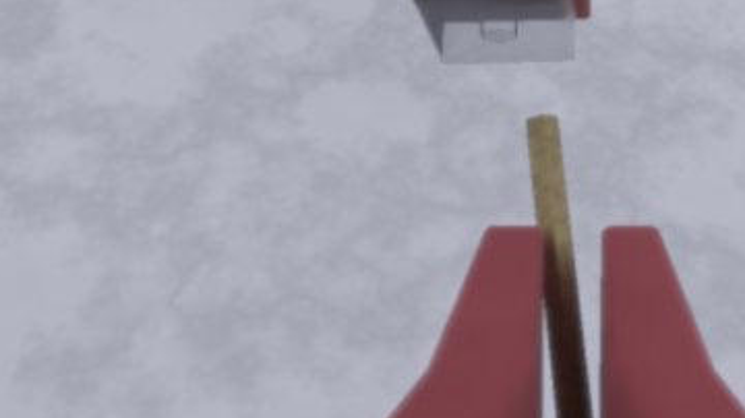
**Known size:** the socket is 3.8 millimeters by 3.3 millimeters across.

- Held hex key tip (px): [541, 119]
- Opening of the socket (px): [498, 35]
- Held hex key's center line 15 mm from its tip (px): [559, 281]
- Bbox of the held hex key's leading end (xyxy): [525, 113, 558, 126]
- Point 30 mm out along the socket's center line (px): [485, 367]
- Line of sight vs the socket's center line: 66 deg
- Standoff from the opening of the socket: 8 mm
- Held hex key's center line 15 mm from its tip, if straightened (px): [538, 282]

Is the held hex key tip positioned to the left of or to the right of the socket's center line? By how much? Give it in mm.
4 mm right

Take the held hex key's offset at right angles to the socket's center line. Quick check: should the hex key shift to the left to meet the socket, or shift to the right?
It should shift to the left.

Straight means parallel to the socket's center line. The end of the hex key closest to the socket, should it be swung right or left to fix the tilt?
It should be swung right.

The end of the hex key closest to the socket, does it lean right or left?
It leans left.

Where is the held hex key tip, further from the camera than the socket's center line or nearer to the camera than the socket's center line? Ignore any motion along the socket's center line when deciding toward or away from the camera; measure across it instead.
Further

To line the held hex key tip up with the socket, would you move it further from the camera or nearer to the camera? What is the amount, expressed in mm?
2 mm nearer
